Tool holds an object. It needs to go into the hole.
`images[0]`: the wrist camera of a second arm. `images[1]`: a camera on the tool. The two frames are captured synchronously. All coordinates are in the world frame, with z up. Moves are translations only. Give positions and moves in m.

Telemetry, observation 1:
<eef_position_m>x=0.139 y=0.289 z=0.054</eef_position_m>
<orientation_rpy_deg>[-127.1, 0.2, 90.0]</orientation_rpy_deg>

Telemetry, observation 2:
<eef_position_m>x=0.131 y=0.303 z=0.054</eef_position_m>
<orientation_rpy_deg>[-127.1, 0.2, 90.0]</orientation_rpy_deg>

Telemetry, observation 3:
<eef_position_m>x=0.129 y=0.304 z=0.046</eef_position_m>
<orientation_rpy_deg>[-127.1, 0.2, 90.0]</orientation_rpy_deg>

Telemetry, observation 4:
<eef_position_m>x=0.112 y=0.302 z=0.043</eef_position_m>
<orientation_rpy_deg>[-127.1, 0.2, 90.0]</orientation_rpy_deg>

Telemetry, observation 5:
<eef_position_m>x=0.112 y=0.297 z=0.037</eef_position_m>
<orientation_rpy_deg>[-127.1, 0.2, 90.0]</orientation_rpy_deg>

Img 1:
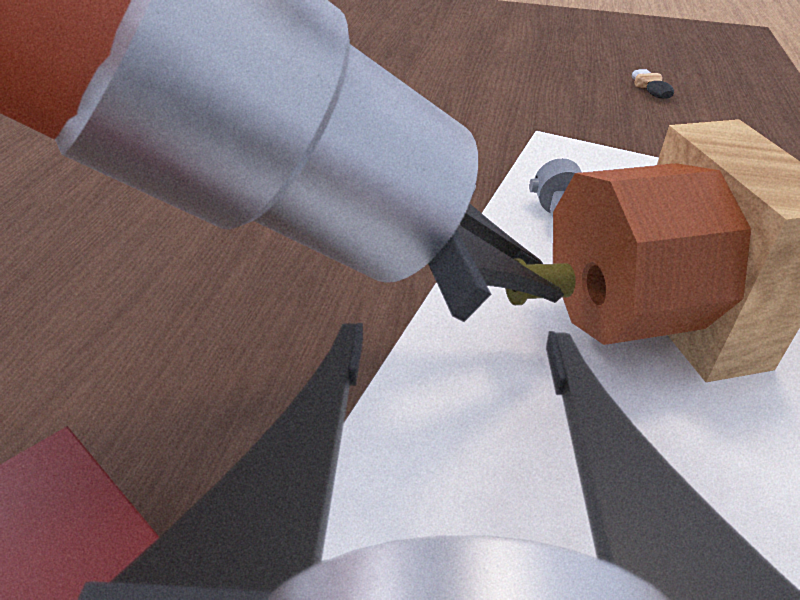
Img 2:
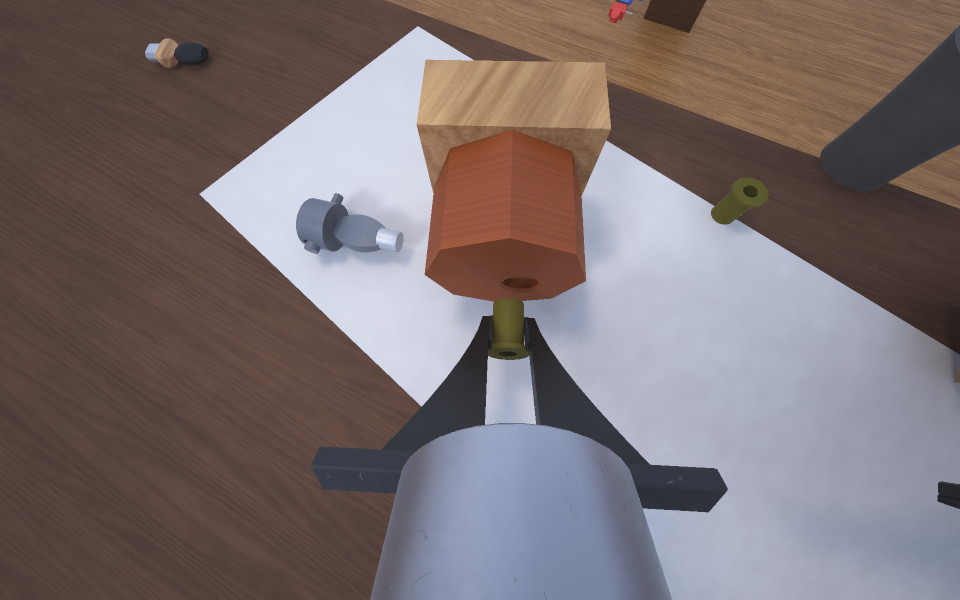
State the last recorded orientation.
[-127.1, 0.2, 90.0]
